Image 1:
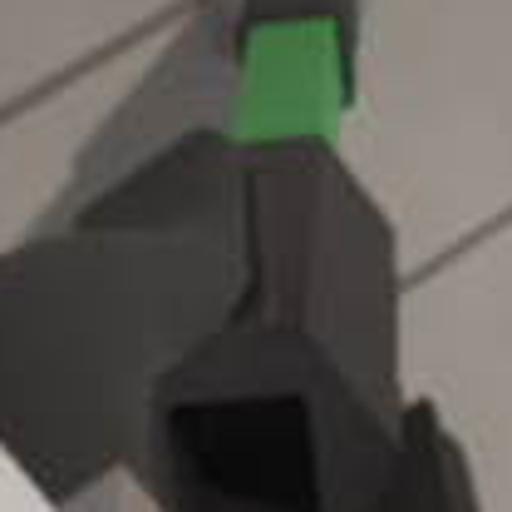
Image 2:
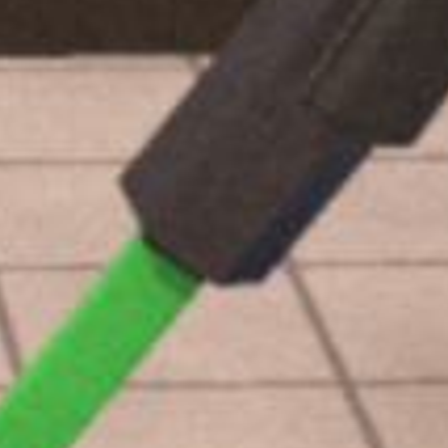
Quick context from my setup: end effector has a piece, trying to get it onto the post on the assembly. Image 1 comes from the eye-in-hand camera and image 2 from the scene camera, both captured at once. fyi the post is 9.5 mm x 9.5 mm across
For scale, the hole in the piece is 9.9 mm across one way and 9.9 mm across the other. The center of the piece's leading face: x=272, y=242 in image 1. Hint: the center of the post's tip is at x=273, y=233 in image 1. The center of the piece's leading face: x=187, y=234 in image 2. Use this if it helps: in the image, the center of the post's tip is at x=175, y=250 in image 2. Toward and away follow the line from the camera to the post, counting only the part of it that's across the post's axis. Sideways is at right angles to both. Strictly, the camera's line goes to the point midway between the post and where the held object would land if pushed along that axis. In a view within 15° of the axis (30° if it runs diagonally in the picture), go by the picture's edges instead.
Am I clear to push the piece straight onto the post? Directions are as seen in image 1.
Yes. It's lined up and straight, so slide it straight on.
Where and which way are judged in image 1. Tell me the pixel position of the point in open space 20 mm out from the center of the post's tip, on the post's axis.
x=262, y=314
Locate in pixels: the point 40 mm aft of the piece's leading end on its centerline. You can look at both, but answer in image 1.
x=247, y=428
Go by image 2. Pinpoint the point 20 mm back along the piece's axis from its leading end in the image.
x=288, y=109
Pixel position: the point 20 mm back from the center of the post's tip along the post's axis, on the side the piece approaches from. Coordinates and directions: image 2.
x=276, y=126
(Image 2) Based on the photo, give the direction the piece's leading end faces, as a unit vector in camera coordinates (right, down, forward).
[-0.53, 0.71, 0.46]
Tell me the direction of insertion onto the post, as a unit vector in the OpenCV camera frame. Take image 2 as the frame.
[-0.53, 0.71, 0.46]
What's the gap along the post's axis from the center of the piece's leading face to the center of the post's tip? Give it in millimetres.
2.6 mm
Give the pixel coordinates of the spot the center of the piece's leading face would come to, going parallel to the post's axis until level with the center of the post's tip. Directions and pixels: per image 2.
x=174, y=250
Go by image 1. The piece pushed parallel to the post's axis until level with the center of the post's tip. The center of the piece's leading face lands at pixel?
x=273, y=232
